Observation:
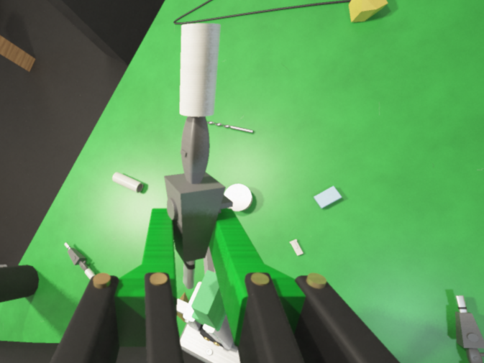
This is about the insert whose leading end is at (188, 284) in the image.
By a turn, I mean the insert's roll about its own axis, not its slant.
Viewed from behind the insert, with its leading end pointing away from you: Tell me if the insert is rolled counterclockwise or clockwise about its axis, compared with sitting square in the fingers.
counterclockwise

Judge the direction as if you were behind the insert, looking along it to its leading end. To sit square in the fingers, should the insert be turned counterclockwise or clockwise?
clockwise

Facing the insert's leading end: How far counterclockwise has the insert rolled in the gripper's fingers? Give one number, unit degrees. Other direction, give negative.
-18.2
